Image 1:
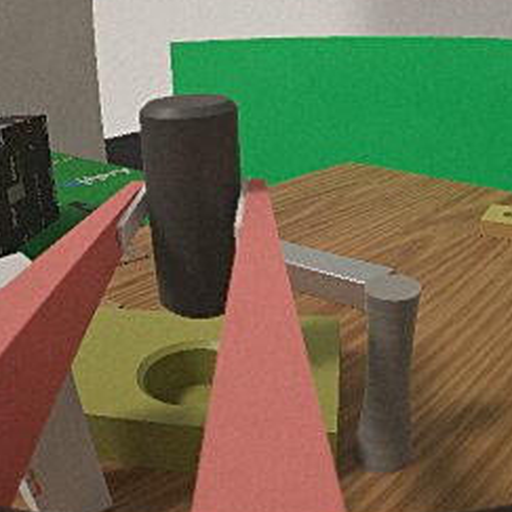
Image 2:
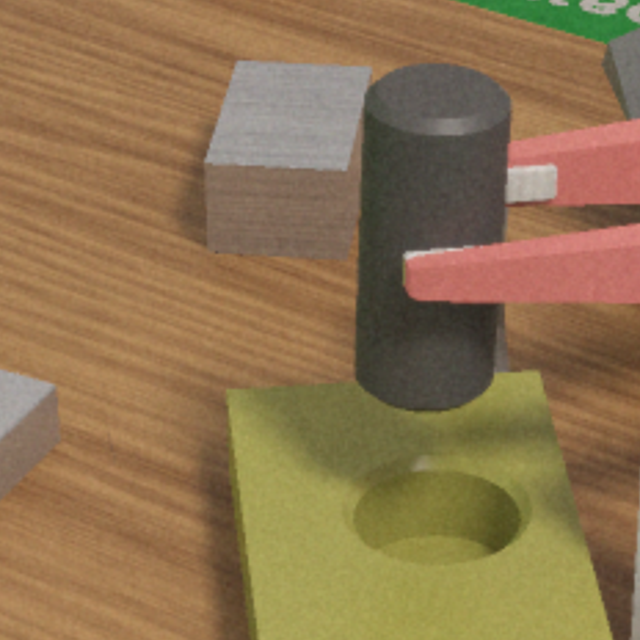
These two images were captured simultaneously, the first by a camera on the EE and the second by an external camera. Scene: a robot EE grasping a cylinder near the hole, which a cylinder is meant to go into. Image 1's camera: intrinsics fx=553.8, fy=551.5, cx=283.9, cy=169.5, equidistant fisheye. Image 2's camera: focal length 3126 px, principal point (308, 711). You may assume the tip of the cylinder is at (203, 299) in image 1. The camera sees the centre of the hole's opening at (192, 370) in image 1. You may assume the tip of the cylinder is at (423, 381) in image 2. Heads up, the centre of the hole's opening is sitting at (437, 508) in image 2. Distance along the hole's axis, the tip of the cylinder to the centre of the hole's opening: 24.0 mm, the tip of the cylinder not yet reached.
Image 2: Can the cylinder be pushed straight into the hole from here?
No. Move the cylinder 2.8 mm right and 5.4 mm toward the camera. Then push it straight in.
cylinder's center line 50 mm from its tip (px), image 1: (189, 127)
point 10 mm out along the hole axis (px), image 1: (188, 343)
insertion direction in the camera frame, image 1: [0.04, 0.97, 0.26]
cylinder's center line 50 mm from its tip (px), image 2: (436, 128)
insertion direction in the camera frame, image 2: [0.01, 0.78, 0.63]
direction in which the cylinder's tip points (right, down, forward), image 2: [-0.02, 0.80, 0.61]
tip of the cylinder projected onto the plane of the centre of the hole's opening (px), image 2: (422, 491)
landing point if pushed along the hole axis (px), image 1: (212, 367)
